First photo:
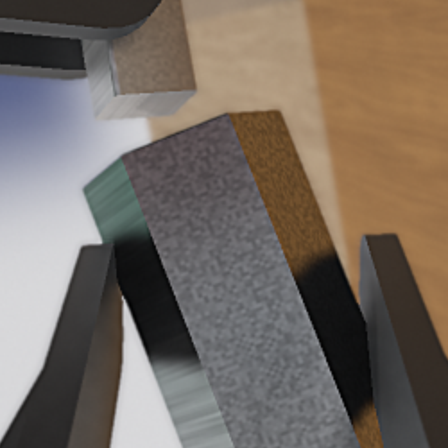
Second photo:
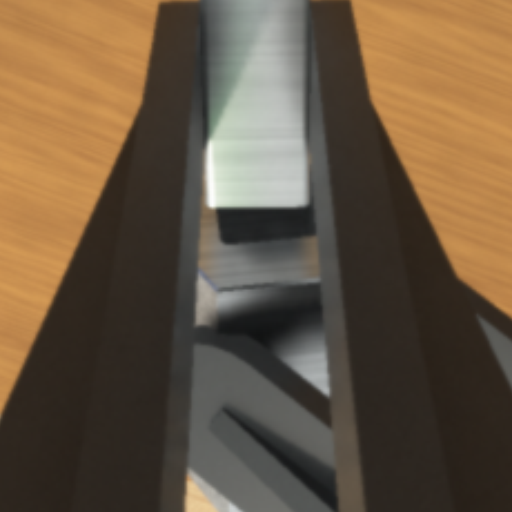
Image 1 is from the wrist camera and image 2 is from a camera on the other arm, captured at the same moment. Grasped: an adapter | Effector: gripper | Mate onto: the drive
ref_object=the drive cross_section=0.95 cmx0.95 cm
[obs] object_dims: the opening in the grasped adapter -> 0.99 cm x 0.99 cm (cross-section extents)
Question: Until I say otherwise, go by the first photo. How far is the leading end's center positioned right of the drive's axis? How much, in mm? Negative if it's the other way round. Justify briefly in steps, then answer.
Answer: Leading end at (180, 147), drive at (145, 106)
Gap along the axis ≈ 5.2 mm
Pushed straight on, it lands at (172, 102)
Its miss has a component of 27.4 px right
Scale that way ≈ 9.11 px/mm
Offset = 27.4 / 9.11 = 3.0 mm
=> 3.0
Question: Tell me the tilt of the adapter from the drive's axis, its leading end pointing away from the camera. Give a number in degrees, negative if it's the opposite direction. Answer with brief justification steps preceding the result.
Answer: If it were straight, the adapter would be seen about 76° from end-on
It's seen about 81° from end-on
Its back end leans 81 - 76 = 5° away from the camera, so its leading end points towards the camera
=> -5
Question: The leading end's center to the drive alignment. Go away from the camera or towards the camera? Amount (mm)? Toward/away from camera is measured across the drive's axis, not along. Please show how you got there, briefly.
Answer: The first photo: leading end at (180, 147), drive at (145, 106)
The second photo: leading end at (265, 201), drive at (257, 176)
Let g be the gap along the axis, d the offset away from the first photo's camera, and s the offset to the right in the first photo
s ≈ 3.0 mm
In the first photo it looks 5.0 mm out along the axis: 0.96 g + 0.27 d = 5.0
In the second photo it looks 0.8 mm across the axis (right is positive): -0.94 d + 0.35 s = 0.8
Solving: g = 5.1 mm, d = 0.3 mm
=> 0.3 mm towards
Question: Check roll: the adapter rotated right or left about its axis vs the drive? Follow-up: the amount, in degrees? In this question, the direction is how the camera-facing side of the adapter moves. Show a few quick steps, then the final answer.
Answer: Across its leading end, its midline runs from (99, 171) to (255, 125)
Matched to the drive, that would run from (96, 173) to (259, 122)
So it's rolled about 6° right
=> 6 degrees right
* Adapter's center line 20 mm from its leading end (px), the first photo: (247, 317)
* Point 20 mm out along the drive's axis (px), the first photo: (175, 284)
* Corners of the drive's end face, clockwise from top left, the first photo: (115, 95), (199, 89), (172, 116), (92, 121)
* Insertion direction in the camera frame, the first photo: [-0.17, -0.98, 0.13]
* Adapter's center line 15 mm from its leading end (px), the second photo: (268, 296)
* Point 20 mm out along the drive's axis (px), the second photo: (259, 336)
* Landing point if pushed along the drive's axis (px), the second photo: (265, 158)
